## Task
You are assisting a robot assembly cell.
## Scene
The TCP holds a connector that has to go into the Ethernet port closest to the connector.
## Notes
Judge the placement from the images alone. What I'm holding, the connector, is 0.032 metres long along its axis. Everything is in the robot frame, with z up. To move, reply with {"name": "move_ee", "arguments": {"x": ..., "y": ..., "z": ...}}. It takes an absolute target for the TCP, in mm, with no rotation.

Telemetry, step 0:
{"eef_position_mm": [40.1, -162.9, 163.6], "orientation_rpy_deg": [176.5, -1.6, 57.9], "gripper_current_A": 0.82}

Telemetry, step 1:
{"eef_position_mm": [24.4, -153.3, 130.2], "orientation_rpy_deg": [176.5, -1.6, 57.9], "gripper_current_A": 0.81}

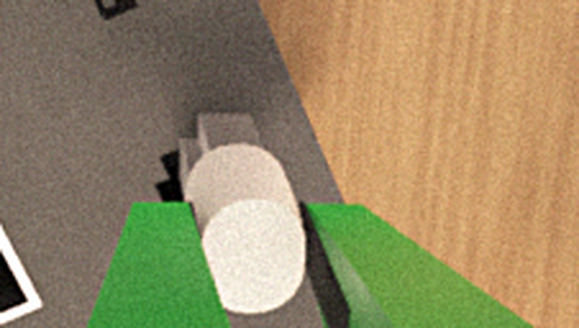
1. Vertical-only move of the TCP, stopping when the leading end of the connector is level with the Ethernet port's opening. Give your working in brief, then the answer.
Now at [24.4, -153.3, 130.2]
Move by [0.0, 0.0, -1.6]
x: 24.4 + 0.0 = 24.4
y: -153.3 + 0.0 = -153.3
z: 130.2 - 1.6 = 128.6
Final answer: {"name": "move_ee", "arguments": {"x": 24.4, "y": -153.3, "z": 128.6}}
